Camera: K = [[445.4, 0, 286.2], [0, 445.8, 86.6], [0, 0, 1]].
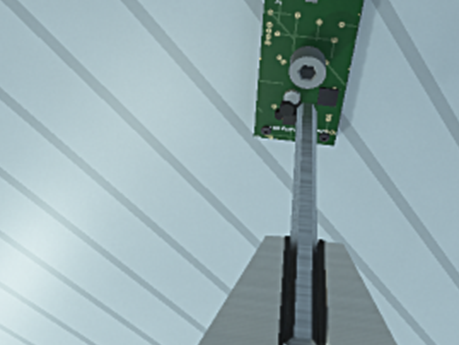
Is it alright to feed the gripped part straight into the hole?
Yes. It's lined up and straight, so slide it straight in.
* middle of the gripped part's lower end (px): (306, 109)
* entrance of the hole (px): (307, 72)
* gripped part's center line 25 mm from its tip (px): (305, 158)
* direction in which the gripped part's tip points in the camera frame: [0.05, -0.53, 0.85]
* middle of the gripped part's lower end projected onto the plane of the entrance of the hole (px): (307, 72)
